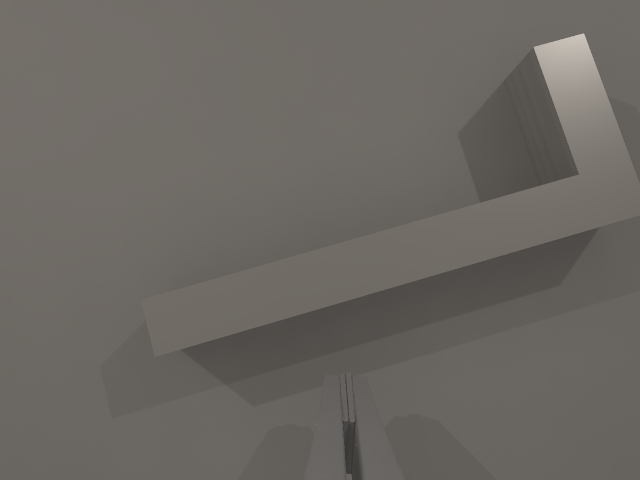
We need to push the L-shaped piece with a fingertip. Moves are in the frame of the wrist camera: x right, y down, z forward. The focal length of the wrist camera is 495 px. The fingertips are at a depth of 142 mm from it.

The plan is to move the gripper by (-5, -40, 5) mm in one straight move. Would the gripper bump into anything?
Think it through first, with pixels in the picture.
Path of the gripper's tip: (343, 397) to (326, 256)
Height above the table: 17 mm to 17 mm
After 19 mm, a finger hits the L-shaped piece at (317, 307).
Answer: Yes.

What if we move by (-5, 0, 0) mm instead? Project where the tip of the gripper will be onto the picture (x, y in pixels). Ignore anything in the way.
(327, 397)

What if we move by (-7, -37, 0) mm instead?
(319, 267)

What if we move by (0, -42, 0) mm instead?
(343, 250)

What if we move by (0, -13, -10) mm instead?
(345, 359)

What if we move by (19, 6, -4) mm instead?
(412, 424)
